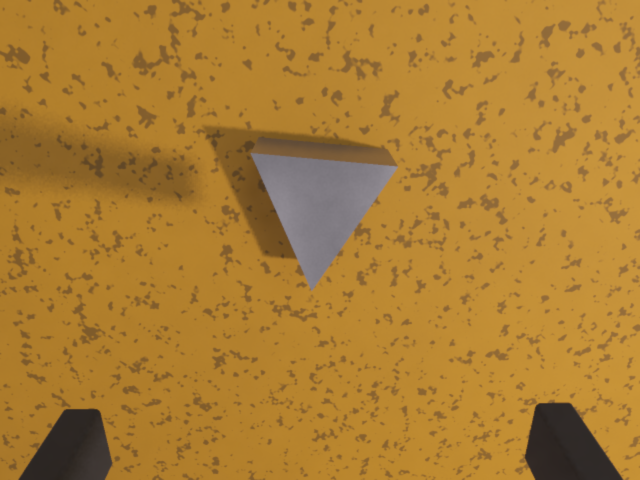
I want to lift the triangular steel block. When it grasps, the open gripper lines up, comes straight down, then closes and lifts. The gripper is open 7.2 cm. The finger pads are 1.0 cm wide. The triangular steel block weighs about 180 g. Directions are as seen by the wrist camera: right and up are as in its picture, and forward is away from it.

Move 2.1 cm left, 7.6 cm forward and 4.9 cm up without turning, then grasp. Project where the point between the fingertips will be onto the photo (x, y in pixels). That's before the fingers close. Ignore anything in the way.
[254, 192]

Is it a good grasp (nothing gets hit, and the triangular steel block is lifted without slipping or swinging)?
No.
